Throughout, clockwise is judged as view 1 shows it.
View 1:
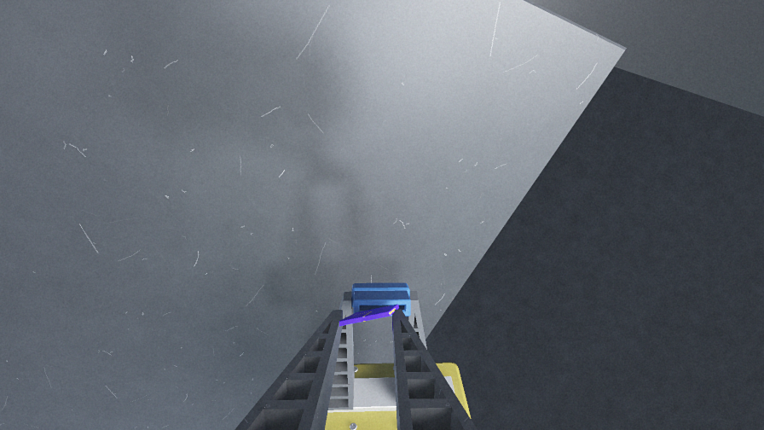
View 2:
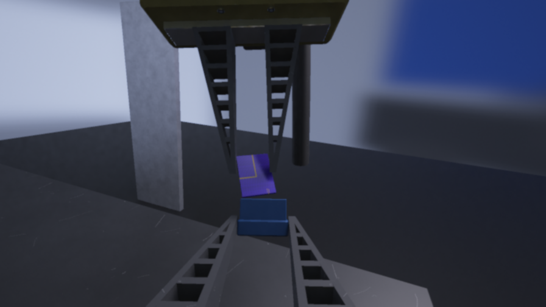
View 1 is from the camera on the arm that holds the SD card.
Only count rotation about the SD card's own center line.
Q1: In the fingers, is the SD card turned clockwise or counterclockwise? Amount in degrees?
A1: counterclockwise, 12°
